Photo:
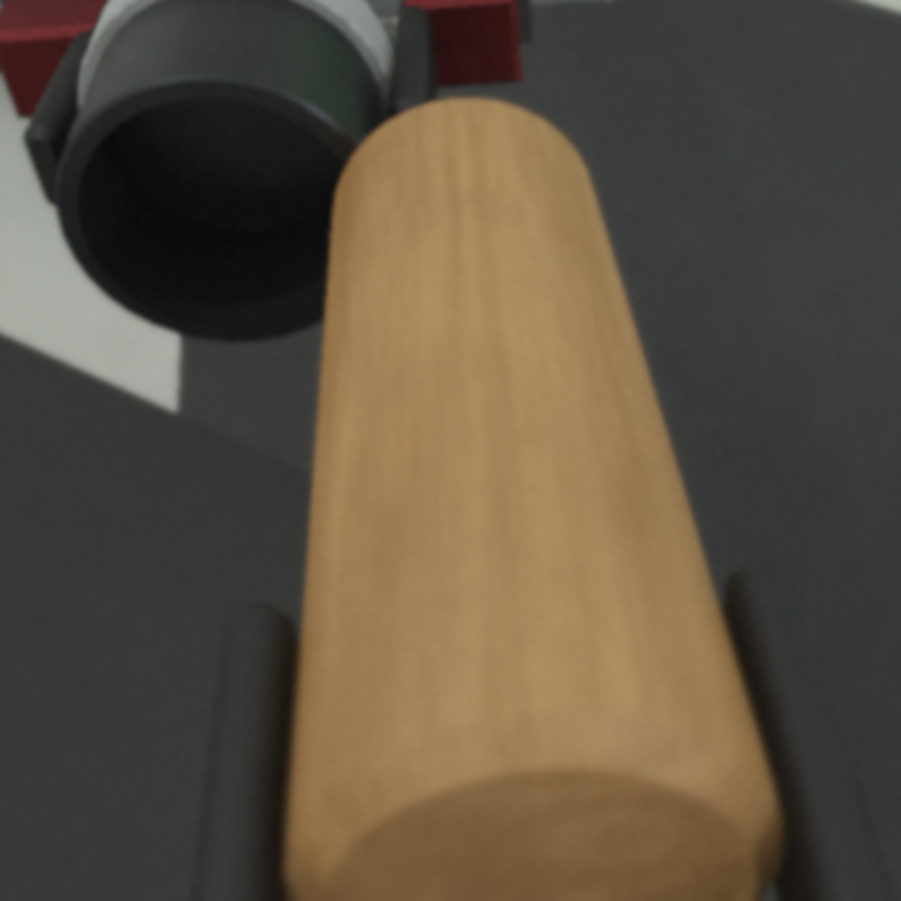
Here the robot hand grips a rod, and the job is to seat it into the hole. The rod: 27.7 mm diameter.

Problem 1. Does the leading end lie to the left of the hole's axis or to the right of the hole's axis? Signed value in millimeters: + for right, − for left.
26
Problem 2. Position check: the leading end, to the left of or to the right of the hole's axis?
Right
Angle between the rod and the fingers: 6.2°
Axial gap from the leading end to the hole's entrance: 1 mm
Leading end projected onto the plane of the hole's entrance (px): (463, 204)
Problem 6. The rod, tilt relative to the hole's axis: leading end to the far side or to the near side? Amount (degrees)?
Far side, 6.2°
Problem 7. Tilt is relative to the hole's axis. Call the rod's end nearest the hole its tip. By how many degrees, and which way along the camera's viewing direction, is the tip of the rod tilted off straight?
6.2° away from the camera
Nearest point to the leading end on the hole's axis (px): (221, 229)
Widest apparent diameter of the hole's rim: 288 px
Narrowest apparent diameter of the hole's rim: 227 px
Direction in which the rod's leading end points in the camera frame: [-0.07, -0.56, 0.82]
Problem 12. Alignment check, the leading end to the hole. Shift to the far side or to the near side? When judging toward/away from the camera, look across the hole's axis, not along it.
Far side
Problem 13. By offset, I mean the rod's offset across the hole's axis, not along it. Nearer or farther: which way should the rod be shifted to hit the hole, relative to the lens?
Farther
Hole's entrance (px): (222, 222)
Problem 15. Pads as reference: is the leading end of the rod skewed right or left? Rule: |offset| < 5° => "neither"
neither
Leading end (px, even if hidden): (464, 211)
